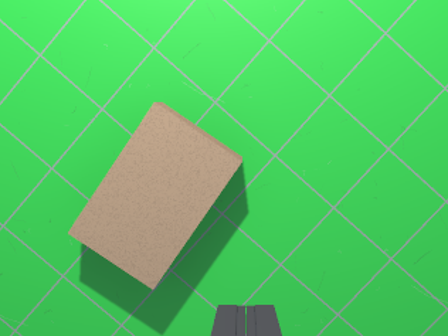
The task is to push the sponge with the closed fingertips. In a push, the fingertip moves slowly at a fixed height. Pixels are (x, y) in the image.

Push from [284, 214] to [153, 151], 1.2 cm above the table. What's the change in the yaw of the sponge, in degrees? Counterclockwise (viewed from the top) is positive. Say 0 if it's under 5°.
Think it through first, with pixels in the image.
In the image, it goes mostly left.
The center of mass is at [157, 193].
The push's line passes above the center of mass.
Pushing left, above the center of mass, turns it counterclockwise.
Answer: 46
